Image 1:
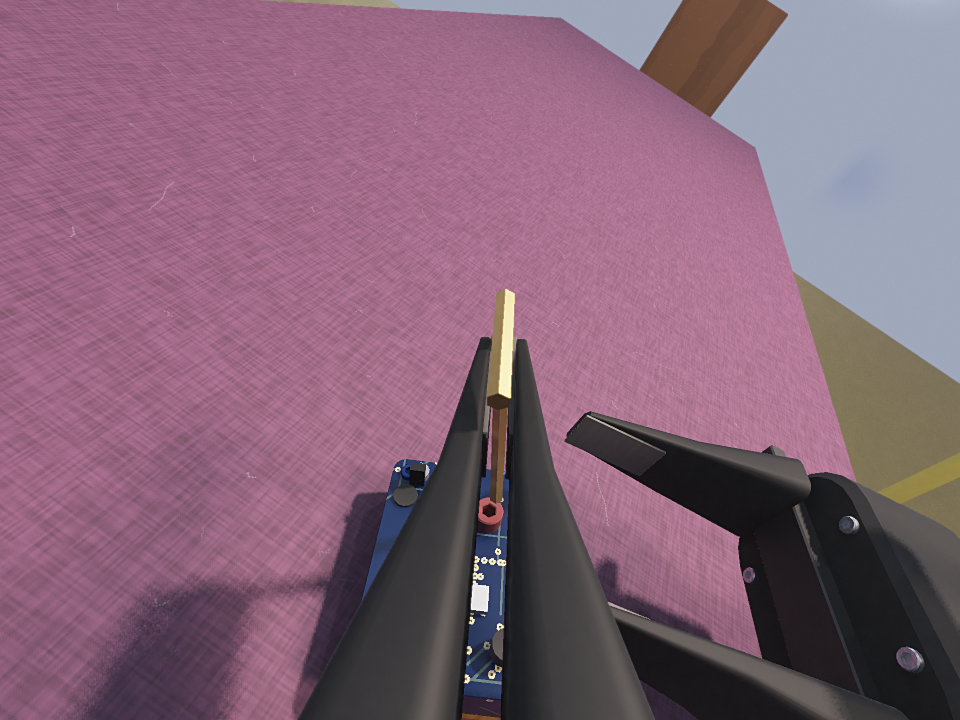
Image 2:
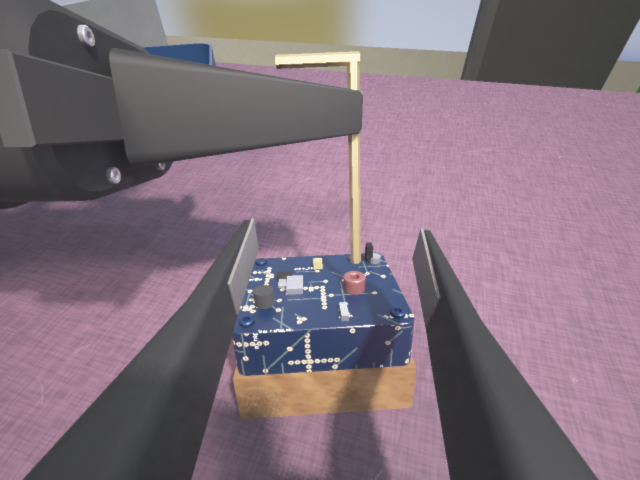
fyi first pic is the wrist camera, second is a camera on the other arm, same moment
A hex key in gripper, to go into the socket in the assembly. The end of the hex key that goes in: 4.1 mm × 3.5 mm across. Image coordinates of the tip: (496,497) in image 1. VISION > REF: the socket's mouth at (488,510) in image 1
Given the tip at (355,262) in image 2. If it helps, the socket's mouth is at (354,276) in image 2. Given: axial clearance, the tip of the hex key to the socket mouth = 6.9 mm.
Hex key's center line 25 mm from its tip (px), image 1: (498,447)
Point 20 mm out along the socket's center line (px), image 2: (354,229)
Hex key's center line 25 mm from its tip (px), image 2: (354,198)
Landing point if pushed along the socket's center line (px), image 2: (355,277)
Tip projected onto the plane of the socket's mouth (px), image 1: (493,509)
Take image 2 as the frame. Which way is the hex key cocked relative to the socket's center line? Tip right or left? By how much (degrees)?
1 deg right
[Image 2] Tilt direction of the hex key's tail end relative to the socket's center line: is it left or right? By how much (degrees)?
1 deg left
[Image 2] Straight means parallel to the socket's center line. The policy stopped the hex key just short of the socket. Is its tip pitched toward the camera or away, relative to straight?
Its tip is pitched toward the camera.
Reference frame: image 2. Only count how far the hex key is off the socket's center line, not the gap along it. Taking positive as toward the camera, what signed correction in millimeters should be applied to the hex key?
-1.3 mm
